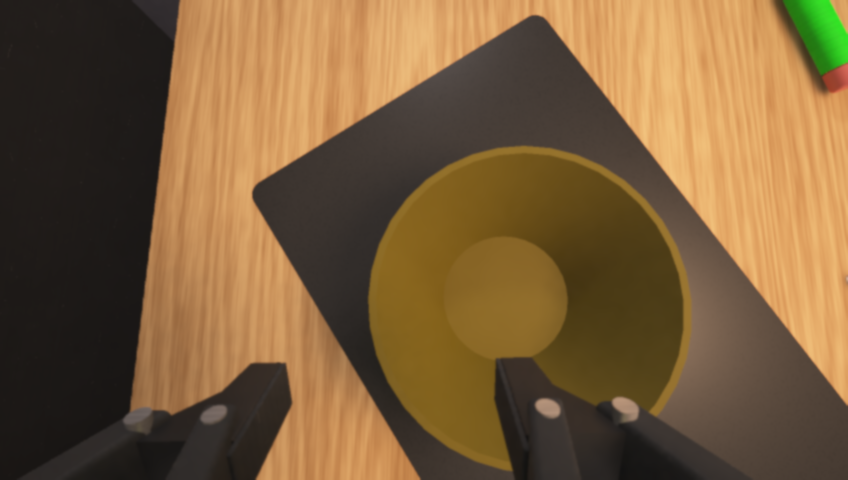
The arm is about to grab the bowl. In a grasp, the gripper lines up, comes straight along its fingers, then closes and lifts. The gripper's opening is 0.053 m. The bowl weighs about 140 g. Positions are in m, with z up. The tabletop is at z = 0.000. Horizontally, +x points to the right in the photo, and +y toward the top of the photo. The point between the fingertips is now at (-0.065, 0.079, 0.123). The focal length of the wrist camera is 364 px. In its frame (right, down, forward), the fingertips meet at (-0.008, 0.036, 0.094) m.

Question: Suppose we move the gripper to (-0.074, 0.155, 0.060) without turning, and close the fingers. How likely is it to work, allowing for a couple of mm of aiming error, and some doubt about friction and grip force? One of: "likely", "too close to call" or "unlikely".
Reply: unlikely
